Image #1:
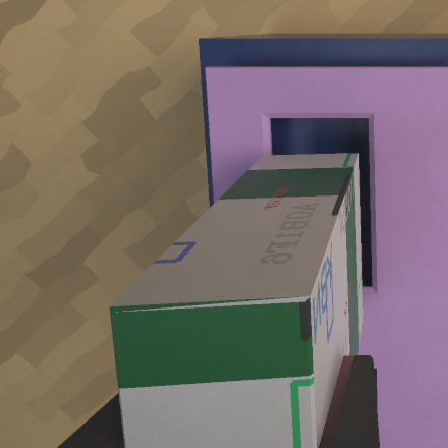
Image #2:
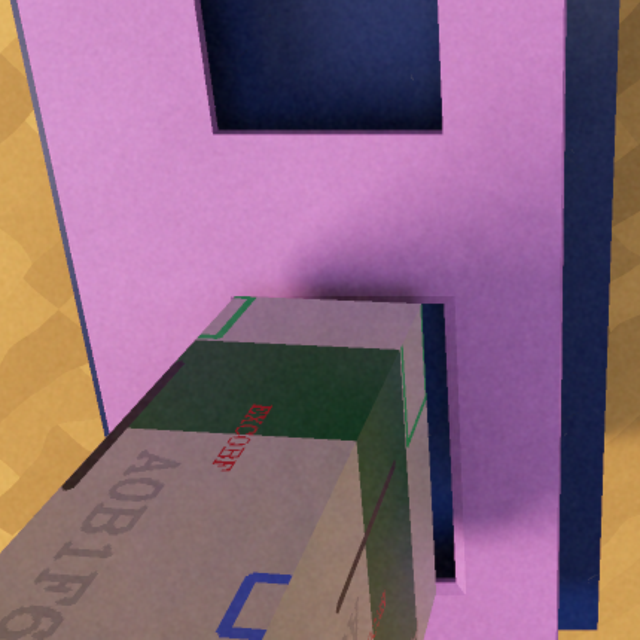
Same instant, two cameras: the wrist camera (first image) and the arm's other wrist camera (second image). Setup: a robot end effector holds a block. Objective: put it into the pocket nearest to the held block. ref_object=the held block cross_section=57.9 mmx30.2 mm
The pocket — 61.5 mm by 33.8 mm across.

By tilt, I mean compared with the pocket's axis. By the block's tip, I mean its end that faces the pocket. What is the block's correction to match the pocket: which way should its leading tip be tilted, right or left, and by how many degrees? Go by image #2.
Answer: Left, 5 degrees
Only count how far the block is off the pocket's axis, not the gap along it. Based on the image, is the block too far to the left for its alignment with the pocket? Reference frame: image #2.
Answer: Yes
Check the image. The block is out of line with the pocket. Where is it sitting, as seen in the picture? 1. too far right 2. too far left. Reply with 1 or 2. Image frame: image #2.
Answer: 2
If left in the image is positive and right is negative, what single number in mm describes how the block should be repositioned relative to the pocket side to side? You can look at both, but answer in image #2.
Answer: -2.7 mm
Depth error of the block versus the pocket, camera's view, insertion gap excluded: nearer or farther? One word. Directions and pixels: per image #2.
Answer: nearer
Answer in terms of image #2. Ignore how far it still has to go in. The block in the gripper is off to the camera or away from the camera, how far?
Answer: To the camera, 7.2 mm.
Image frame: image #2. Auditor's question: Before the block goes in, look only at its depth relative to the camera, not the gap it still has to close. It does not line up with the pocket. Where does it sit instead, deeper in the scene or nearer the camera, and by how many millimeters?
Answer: Nearer the camera, 7.2 mm
